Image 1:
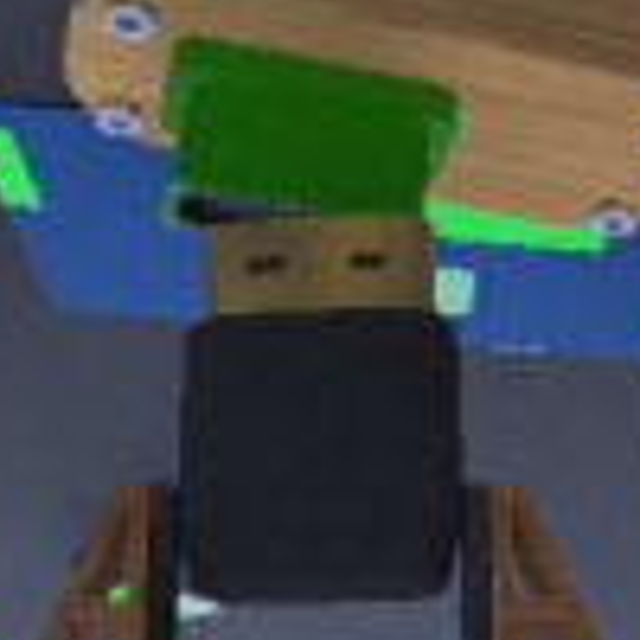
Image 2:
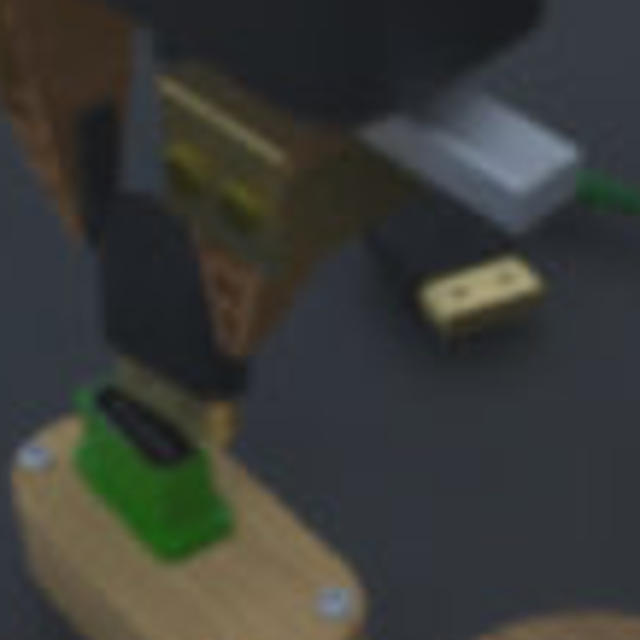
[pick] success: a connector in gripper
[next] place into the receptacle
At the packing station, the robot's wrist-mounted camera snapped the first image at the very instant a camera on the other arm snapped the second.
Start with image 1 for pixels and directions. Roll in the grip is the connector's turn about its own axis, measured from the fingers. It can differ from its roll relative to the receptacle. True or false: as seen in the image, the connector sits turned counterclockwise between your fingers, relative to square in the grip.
True

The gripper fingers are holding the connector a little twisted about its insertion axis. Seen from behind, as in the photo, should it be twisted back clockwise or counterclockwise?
Clockwise

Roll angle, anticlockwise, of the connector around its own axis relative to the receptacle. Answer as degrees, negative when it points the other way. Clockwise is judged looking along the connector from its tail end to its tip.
16.0
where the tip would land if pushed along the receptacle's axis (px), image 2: (179, 418)
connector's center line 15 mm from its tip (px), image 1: (320, 403)

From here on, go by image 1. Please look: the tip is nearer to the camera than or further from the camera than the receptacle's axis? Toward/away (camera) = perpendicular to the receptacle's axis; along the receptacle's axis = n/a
nearer

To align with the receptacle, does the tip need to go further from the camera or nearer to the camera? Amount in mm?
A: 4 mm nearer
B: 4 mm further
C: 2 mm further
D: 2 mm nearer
B
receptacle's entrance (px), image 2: (141, 424)
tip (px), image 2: (178, 406)

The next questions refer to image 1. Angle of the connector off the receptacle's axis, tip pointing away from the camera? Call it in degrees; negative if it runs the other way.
-0.8

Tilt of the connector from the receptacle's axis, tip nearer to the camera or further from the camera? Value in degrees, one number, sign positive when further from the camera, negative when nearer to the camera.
-0.8
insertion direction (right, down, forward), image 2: [0.07, 0.79, 0.61]
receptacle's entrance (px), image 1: (289, 227)
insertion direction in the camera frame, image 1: [0.13, -0.91, 0.39]
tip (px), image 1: (320, 229)

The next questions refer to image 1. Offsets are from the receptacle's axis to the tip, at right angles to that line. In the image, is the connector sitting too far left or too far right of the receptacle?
Right
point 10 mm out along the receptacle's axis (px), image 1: (272, 335)
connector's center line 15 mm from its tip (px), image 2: (174, 323)
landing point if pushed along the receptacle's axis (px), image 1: (323, 207)
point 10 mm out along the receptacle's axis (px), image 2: (132, 364)

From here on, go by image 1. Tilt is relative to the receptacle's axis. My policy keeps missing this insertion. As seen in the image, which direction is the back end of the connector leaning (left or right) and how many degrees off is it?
Right, 7.4 degrees

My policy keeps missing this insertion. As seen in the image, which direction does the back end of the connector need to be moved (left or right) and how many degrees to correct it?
Left, 7.4 degrees

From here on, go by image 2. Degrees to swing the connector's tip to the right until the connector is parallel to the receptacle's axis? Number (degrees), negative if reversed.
3.2

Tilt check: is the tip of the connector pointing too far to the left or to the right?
left
